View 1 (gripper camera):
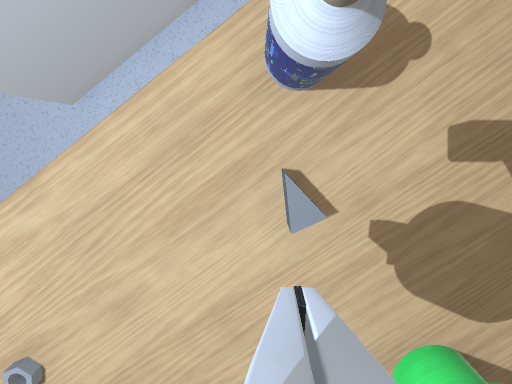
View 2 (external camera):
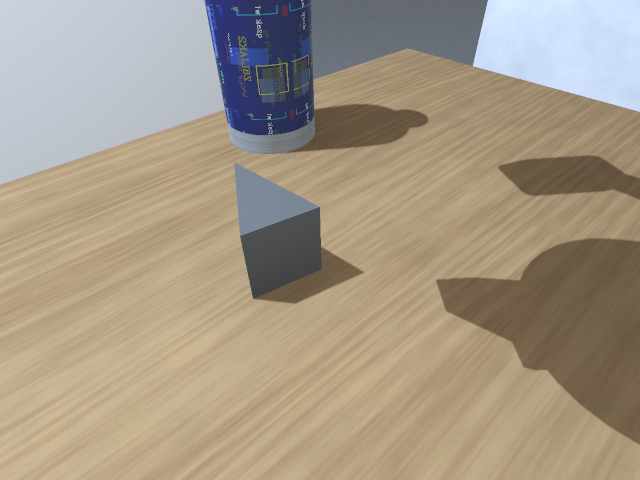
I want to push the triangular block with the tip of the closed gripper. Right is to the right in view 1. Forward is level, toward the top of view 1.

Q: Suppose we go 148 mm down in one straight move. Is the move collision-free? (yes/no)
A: yes
